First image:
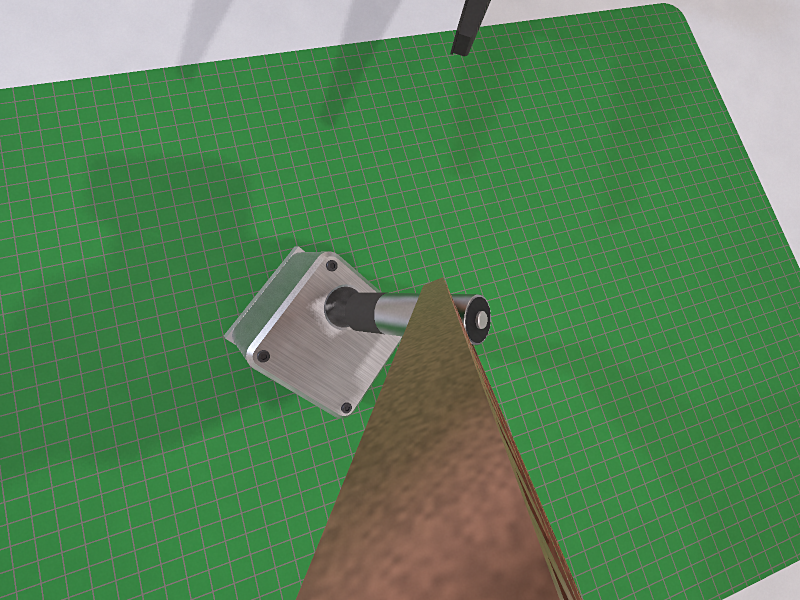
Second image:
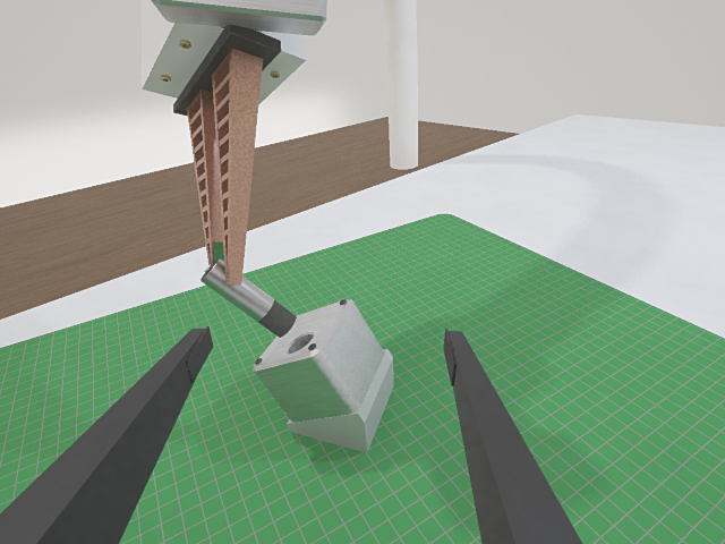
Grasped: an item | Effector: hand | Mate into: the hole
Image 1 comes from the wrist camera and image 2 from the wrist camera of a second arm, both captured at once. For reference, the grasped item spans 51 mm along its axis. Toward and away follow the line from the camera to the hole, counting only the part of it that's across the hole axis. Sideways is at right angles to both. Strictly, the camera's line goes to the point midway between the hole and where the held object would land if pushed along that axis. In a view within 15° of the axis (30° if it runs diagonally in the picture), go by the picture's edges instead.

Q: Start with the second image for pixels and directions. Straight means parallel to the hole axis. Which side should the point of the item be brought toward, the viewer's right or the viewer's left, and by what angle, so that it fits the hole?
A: The viewer's left, 17.5°

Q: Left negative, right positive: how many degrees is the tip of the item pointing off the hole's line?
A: 17.5°

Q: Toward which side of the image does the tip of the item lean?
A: Right
